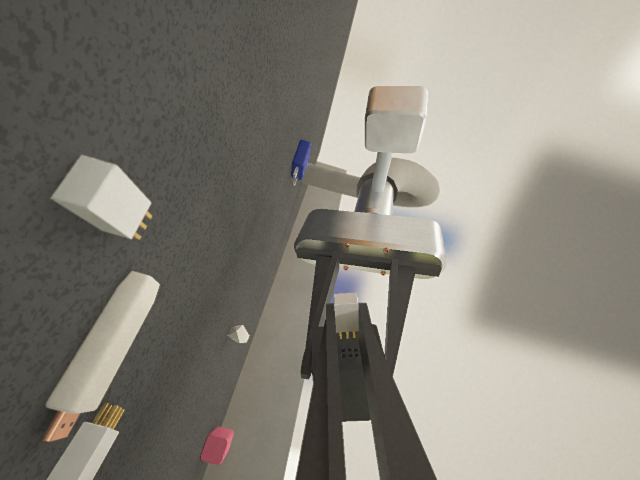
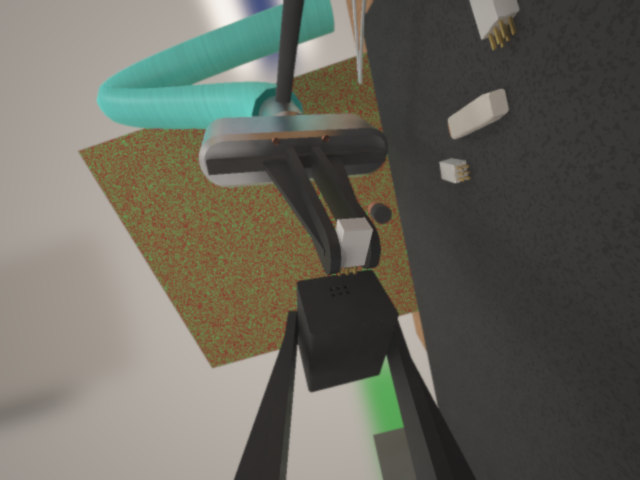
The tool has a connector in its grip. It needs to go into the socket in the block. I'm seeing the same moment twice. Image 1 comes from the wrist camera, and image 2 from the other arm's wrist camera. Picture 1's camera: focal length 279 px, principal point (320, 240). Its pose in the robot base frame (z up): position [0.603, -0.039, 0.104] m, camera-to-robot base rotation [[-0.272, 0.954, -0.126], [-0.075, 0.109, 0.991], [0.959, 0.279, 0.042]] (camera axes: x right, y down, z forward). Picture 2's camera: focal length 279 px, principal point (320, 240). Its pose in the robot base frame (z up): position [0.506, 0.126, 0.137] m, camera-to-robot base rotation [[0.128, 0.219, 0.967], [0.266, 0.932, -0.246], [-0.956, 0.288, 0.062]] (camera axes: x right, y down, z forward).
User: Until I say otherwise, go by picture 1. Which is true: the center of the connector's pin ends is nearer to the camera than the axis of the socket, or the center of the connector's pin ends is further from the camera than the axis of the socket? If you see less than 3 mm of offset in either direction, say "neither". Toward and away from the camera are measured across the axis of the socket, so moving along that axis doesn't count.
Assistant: neither

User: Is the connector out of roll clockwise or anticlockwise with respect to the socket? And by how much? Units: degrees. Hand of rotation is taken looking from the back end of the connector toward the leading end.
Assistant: 1° clockwise

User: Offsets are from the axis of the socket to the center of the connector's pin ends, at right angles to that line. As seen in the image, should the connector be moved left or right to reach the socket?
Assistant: Right

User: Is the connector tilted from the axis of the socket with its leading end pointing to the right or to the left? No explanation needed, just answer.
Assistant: right

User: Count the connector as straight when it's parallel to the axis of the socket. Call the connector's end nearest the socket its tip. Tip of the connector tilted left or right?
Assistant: Right
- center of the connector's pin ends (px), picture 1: (347, 335)
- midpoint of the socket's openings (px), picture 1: (349, 352)
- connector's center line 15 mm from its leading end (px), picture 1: (346, 313)
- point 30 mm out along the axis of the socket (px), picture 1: (350, 312)
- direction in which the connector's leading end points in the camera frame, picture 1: [0.08, 0.88, 0.48]
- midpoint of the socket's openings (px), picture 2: (339, 290)
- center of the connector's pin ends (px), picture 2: (345, 271)
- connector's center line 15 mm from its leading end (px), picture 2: (351, 244)
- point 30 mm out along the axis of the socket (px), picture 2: (345, 239)
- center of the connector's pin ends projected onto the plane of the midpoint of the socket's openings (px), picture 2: (343, 291)
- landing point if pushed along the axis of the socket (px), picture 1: (347, 351)
